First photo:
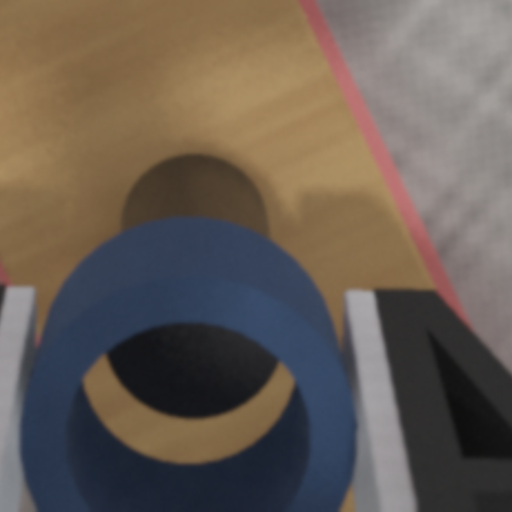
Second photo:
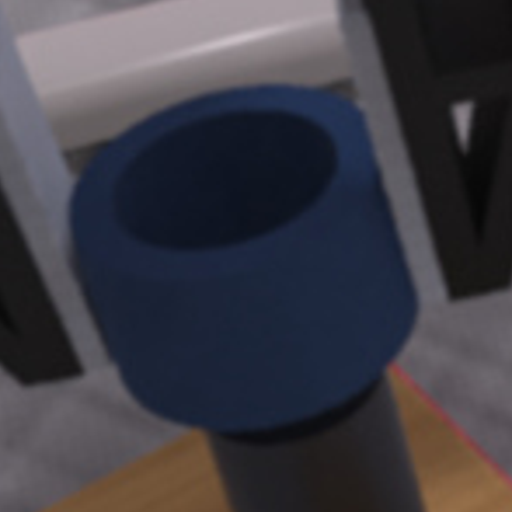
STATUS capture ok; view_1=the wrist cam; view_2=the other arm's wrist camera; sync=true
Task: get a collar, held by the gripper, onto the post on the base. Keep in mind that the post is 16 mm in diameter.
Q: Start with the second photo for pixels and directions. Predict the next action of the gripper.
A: It's lined up and straight, so push it straight on.
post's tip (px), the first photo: [193, 332]
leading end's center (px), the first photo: [189, 360]
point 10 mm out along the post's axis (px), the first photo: [193, 377]
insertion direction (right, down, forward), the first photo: [0.00, -0.13, 0.99]
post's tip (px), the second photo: [289, 378]
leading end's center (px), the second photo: [269, 328]
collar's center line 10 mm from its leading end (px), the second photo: [240, 231]
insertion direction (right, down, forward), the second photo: [0.17, 0.82, 0.55]
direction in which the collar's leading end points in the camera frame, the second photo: [0.17, 0.82, 0.55]
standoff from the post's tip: 5.7 mm
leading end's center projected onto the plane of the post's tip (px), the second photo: [285, 381]
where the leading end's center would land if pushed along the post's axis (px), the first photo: [189, 335]
